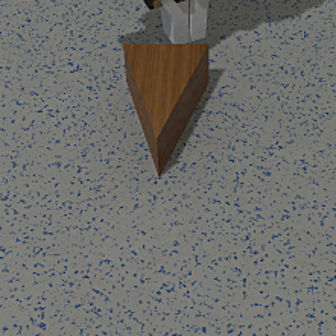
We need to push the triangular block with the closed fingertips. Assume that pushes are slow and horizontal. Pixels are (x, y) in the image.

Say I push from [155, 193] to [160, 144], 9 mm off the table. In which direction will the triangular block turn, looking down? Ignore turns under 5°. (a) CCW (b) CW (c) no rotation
c
